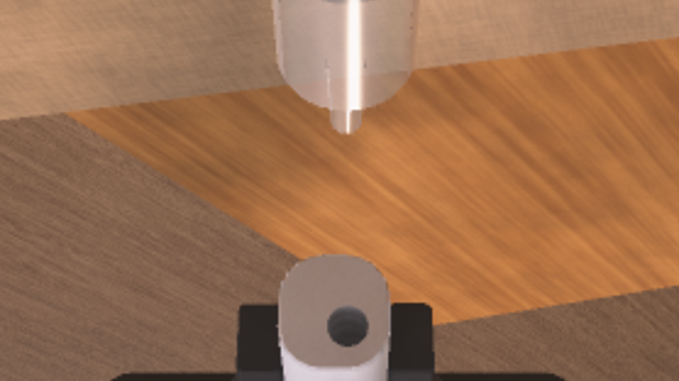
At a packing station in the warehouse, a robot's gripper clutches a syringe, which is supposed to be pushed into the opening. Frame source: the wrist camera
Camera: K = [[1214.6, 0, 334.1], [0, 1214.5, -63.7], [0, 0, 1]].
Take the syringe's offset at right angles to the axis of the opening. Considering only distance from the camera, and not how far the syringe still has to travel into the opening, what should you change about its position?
Move it closer to the camera
